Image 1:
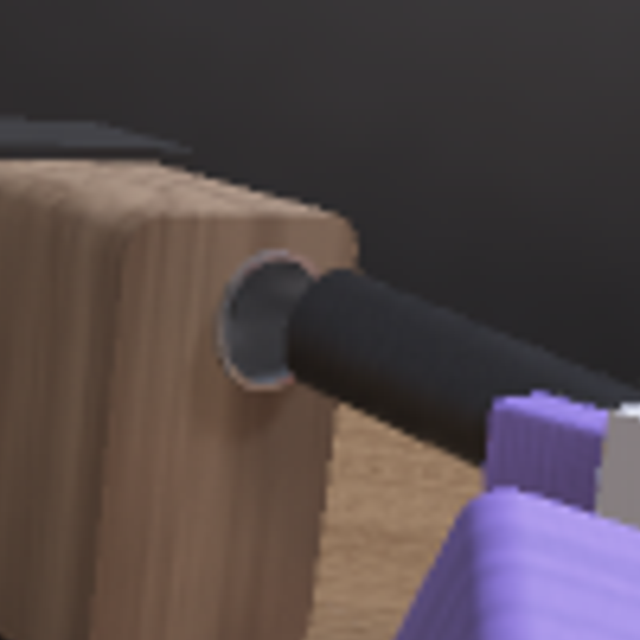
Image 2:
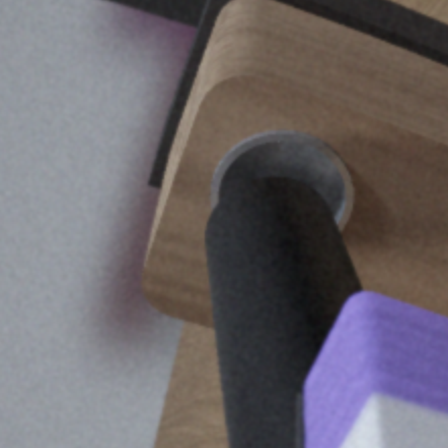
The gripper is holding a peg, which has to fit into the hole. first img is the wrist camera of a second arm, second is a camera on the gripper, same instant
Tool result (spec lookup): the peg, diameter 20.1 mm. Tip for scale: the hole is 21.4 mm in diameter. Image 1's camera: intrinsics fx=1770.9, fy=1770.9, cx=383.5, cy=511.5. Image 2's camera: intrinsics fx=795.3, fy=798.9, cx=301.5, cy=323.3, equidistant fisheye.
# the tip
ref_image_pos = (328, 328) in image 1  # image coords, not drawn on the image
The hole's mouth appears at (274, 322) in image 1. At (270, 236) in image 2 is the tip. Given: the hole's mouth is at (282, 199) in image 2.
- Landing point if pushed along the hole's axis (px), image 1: (276, 310)
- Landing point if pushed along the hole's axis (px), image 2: (270, 195)
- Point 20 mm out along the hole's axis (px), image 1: (355, 350)
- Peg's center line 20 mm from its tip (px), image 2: (289, 311)
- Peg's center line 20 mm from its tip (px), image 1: (419, 369)
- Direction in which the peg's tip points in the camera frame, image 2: [-0.16, -0.58, 0.80]
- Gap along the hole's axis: 1.30 cm

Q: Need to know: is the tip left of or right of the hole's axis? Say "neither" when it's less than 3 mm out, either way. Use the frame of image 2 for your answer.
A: neither

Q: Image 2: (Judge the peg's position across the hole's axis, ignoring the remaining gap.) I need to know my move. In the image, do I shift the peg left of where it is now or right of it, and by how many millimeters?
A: Right of it, 1.9 mm
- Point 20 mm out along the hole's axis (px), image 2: (284, 266)

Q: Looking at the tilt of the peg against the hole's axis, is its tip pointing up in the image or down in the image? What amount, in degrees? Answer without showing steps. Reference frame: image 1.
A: 4.0 degrees up

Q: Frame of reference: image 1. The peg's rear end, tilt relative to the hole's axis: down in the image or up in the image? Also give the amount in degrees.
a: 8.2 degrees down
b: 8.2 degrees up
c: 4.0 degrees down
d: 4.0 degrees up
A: c
